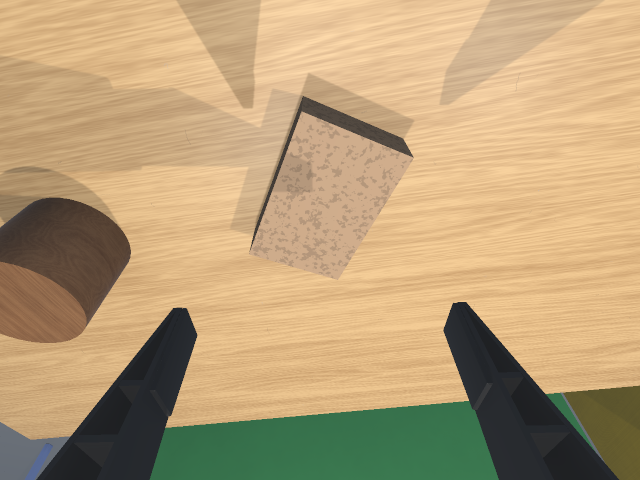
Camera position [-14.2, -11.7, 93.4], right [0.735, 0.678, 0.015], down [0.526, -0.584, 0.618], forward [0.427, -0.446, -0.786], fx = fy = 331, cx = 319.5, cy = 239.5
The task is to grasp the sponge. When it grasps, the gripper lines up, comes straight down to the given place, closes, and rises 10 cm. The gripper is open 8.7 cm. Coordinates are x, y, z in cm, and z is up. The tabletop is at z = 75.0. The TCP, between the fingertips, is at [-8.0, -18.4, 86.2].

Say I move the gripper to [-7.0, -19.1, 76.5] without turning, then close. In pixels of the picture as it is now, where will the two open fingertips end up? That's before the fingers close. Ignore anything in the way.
[249, 201] and [395, 198]

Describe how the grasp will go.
It's held firmly, and lifts cleanly.

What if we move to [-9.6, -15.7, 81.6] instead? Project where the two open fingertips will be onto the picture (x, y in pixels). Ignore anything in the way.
[223, 177] and [444, 173]

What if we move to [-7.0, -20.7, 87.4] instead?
[173, 391] and [416, 386]

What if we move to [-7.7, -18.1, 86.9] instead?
[197, 339] and [465, 334]

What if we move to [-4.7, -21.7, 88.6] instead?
[208, 452] and [440, 447]

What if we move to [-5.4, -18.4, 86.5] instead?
[252, 356] and [488, 351]

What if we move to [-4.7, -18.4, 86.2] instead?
[269, 357] and [495, 352]

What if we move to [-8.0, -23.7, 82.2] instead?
[162, 307] and [333, 304]

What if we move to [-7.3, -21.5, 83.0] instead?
[191, 302] and [376, 298]
